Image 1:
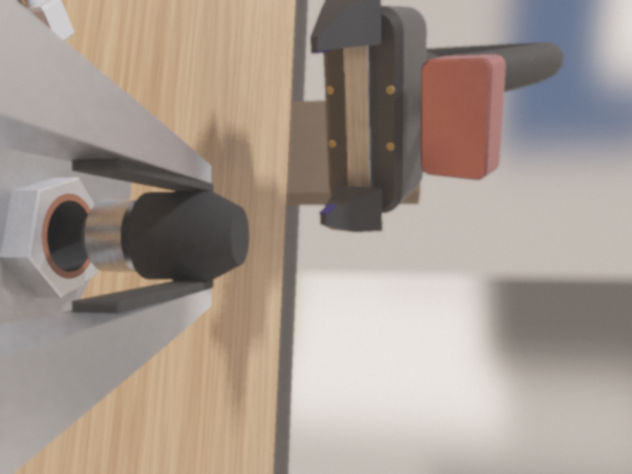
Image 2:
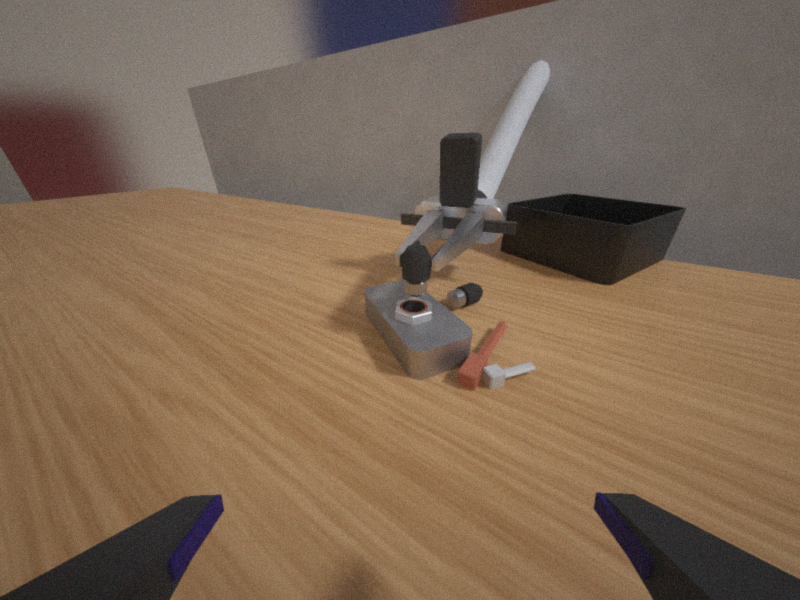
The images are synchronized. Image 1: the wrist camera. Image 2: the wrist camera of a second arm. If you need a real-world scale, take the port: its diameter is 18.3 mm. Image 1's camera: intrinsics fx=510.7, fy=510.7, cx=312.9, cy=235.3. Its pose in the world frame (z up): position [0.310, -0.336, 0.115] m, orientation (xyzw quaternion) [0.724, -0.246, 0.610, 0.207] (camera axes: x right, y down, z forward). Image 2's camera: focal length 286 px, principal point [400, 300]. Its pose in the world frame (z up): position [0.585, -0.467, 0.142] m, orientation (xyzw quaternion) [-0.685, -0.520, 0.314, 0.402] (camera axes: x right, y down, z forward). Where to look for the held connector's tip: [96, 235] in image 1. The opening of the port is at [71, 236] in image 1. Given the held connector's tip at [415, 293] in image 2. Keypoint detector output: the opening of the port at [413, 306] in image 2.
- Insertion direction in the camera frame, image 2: [0.01, 0.88, 0.48]
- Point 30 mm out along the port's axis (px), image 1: [182, 236]
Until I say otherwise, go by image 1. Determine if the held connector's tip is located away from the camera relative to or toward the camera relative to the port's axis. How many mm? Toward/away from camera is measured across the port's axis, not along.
Toward, 3.9 mm
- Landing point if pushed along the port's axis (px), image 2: [415, 304]
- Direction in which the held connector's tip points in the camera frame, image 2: [0.01, 0.88, 0.48]
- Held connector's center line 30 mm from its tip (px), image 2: [416, 255]
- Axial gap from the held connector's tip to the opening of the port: 9.7 mm
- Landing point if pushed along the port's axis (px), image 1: [61, 235]
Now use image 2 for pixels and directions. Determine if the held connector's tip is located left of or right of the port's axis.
Right
